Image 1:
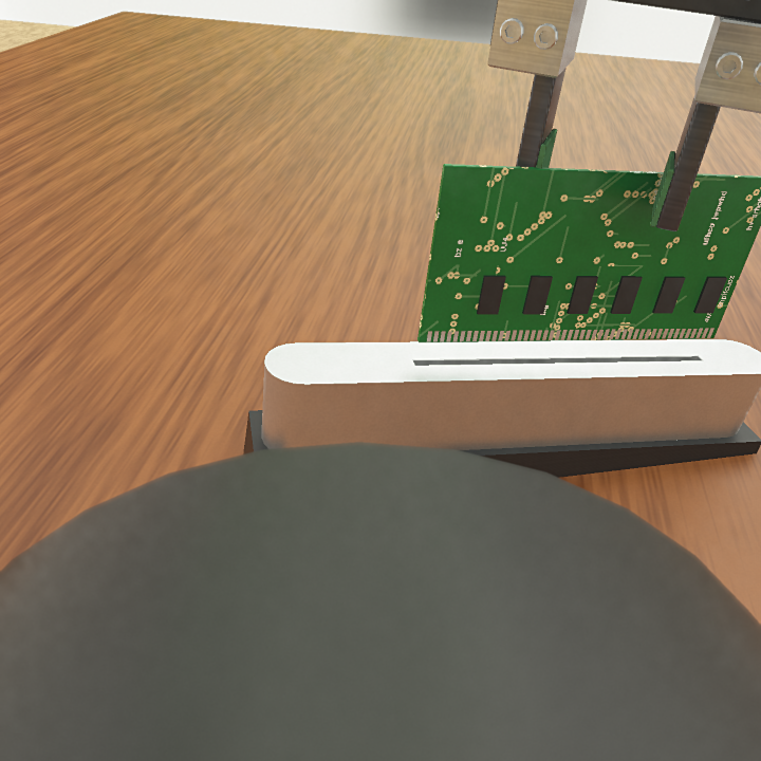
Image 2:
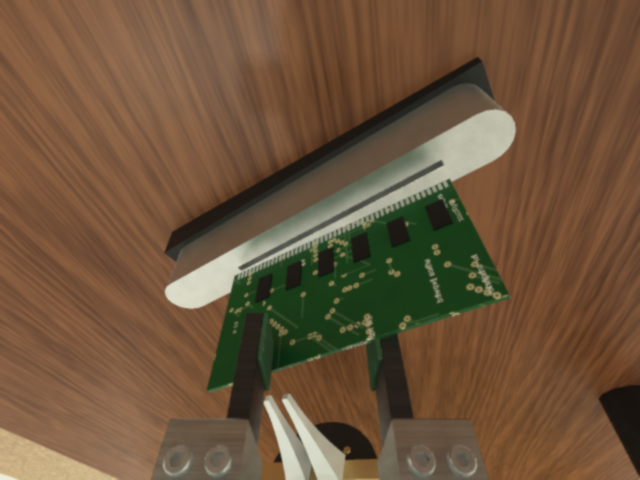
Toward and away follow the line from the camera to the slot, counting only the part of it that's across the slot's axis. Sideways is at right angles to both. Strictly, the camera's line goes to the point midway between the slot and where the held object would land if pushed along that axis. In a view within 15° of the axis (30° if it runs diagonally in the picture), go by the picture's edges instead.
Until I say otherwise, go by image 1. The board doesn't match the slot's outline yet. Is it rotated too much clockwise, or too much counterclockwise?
It's rotated too much clockwise.

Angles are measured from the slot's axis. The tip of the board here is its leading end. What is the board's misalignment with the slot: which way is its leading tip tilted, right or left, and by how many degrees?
Right, 2 degrees

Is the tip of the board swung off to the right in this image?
Yes.

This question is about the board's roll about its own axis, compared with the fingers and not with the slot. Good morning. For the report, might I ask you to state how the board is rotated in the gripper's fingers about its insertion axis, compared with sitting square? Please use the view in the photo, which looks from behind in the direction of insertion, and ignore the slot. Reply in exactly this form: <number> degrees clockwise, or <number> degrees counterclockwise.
31 degrees counterclockwise
